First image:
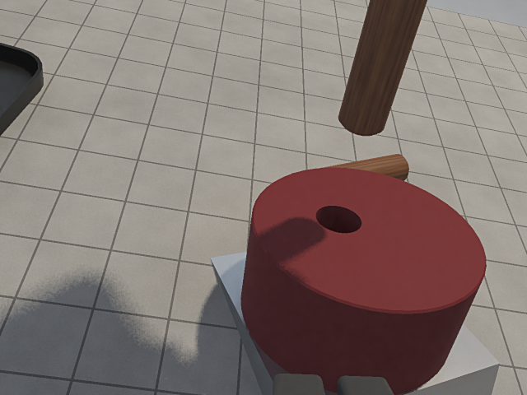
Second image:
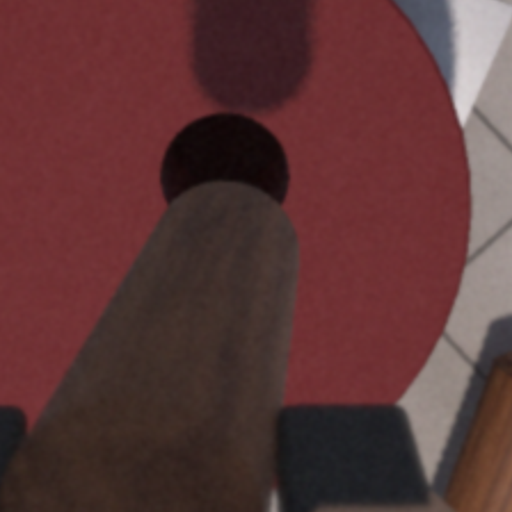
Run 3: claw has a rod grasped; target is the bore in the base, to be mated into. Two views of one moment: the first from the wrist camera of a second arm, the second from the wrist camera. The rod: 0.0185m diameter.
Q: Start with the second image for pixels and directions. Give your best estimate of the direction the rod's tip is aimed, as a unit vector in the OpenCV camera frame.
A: [0.07, -0.08, 0.99]
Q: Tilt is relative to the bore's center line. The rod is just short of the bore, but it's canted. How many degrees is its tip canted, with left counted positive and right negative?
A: -5°
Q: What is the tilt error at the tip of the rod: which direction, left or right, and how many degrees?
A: Right, 5°
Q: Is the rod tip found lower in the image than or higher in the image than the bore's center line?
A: Higher
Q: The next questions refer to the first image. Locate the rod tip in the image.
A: [359, 126]
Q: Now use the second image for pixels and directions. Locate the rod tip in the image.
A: [226, 251]
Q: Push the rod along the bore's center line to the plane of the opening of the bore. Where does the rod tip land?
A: [224, 169]
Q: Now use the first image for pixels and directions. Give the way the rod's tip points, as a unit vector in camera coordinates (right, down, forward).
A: [-0.15, 0.77, 0.62]
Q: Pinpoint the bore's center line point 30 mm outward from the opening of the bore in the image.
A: [352, 160]
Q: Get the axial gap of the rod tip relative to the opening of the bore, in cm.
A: 4.59
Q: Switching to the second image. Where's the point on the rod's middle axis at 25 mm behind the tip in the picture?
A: [207, 306]
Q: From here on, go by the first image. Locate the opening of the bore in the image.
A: [338, 218]
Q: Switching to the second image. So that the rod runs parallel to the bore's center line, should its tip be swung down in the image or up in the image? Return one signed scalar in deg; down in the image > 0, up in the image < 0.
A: -3
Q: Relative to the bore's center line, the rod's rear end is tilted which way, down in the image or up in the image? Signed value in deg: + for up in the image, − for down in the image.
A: 3
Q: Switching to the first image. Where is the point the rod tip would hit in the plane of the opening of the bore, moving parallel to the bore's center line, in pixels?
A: [337, 219]
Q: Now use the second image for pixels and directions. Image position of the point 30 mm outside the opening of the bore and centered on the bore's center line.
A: [225, 225]
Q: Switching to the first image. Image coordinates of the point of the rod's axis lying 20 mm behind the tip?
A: [373, 80]
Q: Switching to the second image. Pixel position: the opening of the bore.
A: [225, 176]
